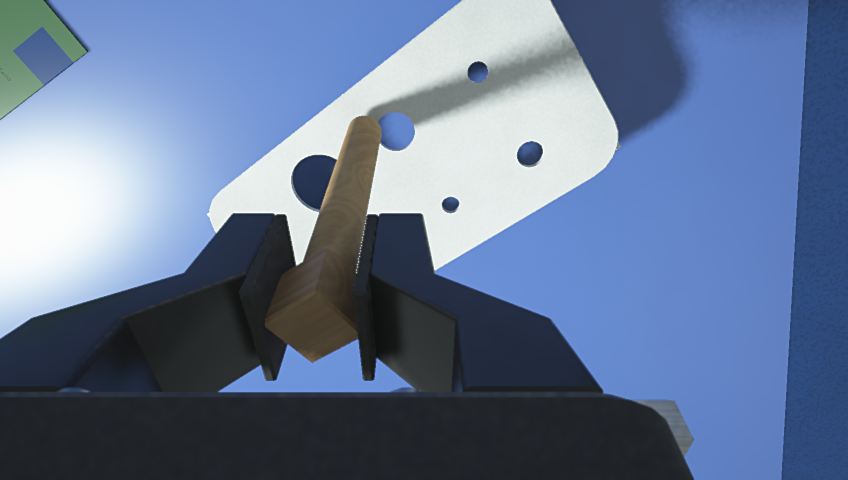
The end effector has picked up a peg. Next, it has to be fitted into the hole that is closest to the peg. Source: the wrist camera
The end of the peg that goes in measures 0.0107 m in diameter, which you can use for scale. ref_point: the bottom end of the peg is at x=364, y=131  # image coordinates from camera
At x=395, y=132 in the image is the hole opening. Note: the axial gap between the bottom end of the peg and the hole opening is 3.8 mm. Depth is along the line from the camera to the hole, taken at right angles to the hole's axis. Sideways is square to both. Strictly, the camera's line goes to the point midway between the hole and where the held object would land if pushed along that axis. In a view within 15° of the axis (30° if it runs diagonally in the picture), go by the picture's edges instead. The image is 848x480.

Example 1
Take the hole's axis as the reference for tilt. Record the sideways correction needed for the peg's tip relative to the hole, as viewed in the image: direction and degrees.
Right, 4.3°
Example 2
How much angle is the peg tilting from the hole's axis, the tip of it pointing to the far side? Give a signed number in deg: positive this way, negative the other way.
-5.3
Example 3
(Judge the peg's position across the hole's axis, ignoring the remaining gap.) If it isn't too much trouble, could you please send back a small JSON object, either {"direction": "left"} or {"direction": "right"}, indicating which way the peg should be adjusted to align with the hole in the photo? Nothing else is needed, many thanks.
{"direction": "right"}
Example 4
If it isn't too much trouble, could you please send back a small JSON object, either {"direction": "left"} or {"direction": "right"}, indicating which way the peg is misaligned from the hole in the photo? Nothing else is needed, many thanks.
{"direction": "left"}
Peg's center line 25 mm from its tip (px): x=355, y=167
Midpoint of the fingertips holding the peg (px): x=333, y=256
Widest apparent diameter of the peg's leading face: 34 px
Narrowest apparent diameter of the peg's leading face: 31 px
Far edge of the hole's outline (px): x=388, y=149
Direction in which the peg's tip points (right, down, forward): [0.00, -0.58, 0.82]
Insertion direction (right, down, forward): [0.03, -0.48, 0.88]
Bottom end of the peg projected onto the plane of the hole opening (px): x=366, y=128
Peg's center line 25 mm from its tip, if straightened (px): x=351, y=157
